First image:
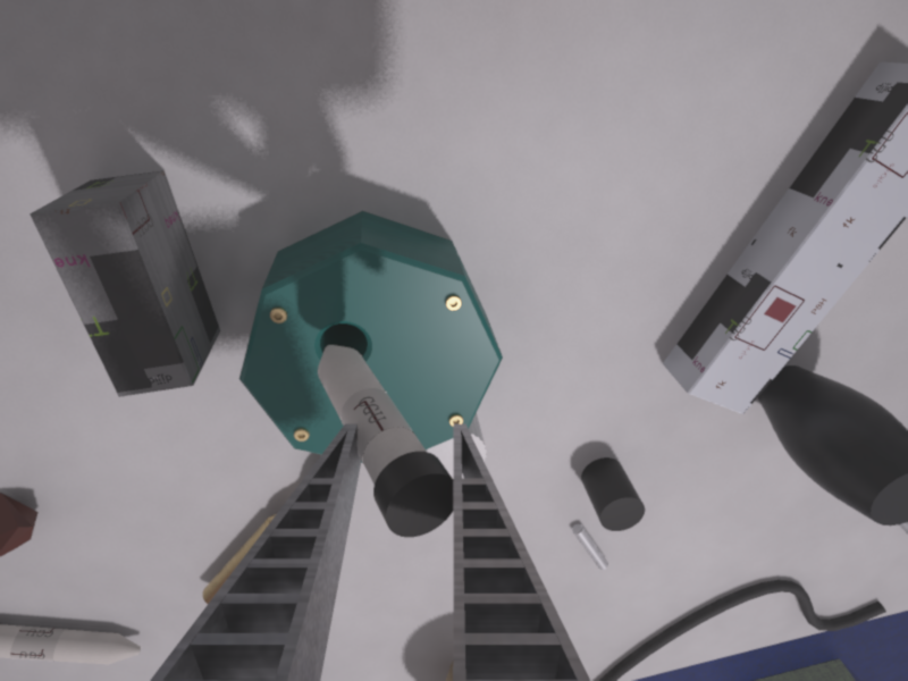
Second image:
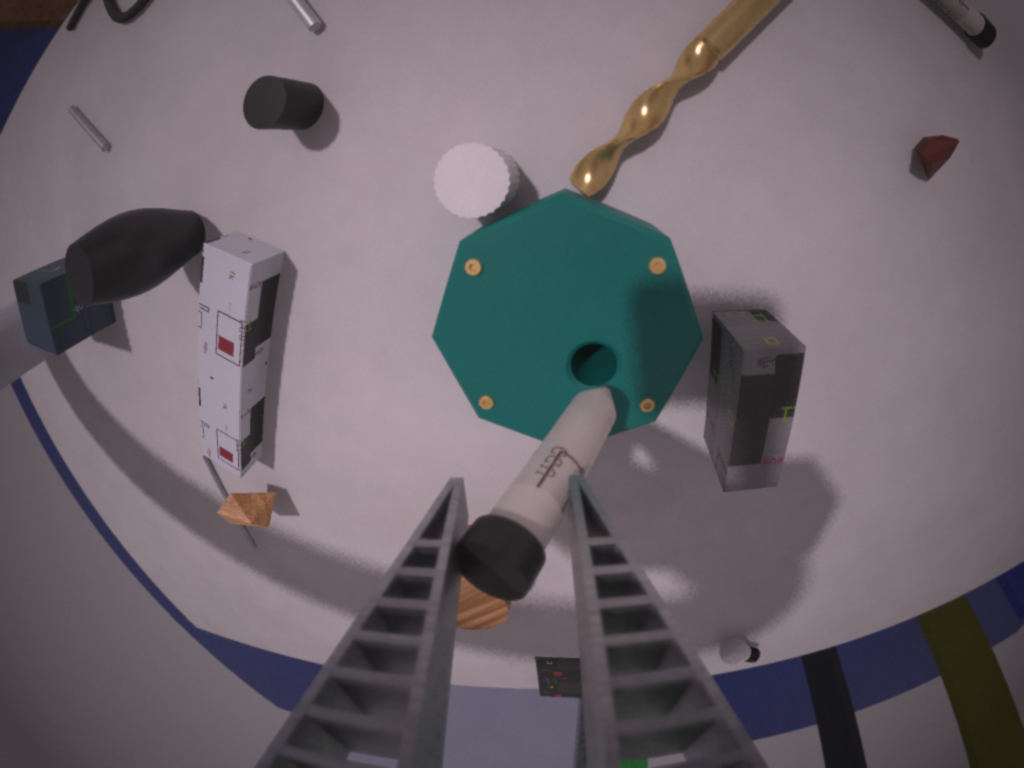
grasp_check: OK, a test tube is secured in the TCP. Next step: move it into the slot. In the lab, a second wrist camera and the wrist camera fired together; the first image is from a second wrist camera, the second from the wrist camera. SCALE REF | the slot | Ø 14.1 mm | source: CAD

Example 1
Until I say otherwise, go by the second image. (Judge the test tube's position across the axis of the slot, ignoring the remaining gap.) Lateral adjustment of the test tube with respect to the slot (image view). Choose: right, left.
Left

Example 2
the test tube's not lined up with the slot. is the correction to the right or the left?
to the left

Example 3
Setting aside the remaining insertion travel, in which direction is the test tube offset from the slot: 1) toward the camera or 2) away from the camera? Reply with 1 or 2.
2

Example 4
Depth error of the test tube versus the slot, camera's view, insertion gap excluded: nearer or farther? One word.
farther

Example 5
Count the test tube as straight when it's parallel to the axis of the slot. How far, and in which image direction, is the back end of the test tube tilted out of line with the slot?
19° to the left

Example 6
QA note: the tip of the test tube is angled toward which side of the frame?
Right

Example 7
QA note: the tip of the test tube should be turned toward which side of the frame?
Left
